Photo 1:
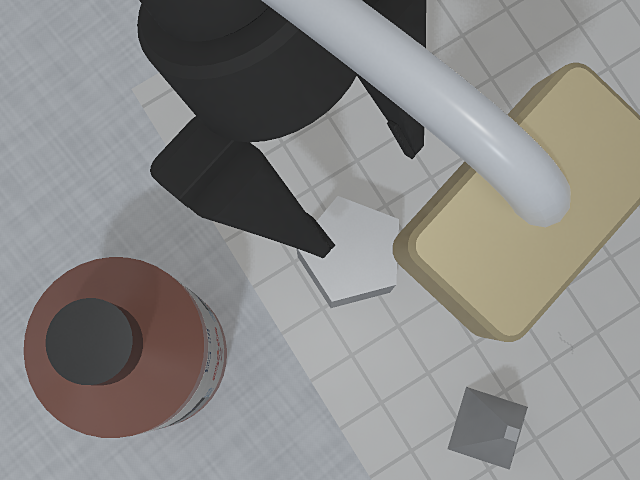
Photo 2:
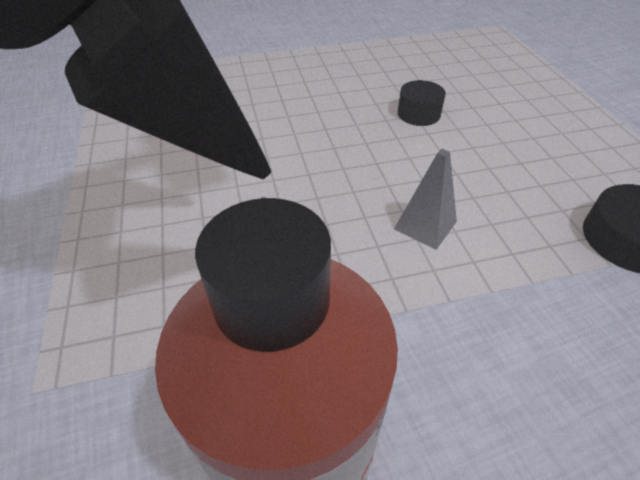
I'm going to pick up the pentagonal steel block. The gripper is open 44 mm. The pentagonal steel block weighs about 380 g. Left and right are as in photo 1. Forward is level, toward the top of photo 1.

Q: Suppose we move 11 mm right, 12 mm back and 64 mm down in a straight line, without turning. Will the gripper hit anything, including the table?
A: Yes
